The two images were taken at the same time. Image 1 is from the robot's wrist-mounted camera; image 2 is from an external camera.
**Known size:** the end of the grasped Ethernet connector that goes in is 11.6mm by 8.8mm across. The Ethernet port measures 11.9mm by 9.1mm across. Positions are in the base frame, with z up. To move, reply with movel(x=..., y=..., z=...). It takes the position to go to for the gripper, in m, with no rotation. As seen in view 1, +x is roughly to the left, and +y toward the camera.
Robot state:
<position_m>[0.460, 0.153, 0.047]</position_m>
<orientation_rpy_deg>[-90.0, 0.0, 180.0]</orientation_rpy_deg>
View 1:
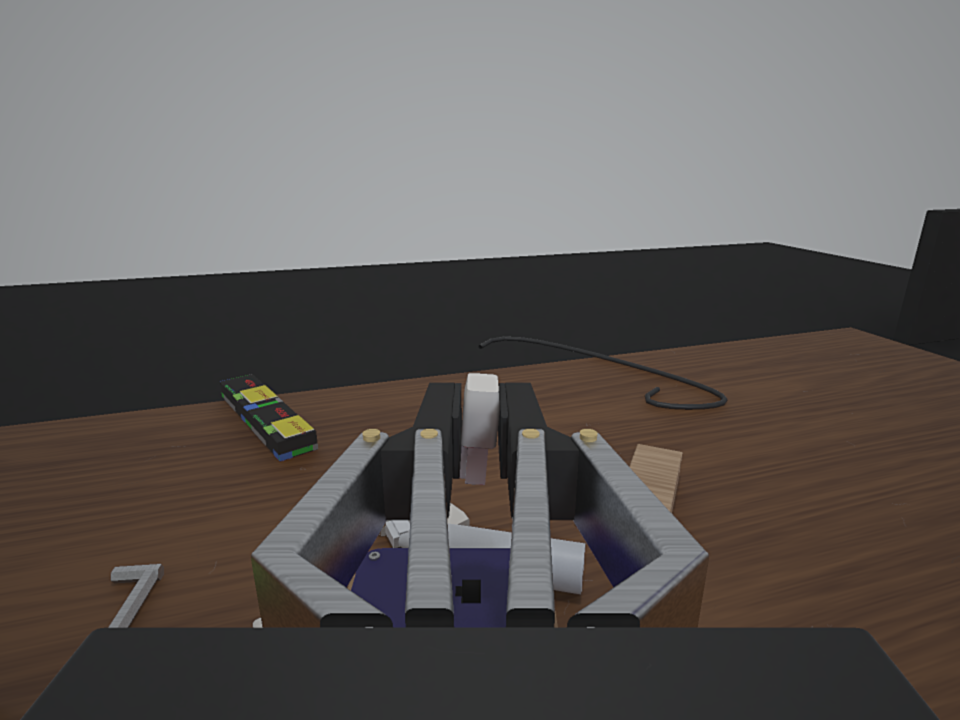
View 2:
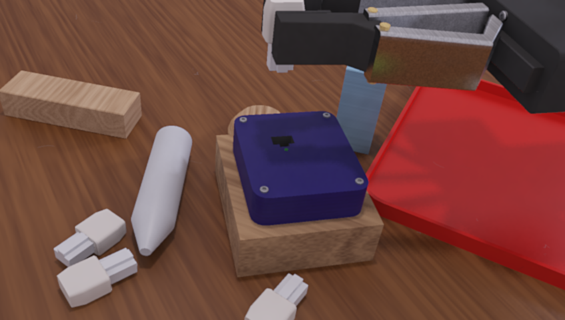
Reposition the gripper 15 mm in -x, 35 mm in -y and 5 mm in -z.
movel(x=0.445, y=0.118, z=0.042)
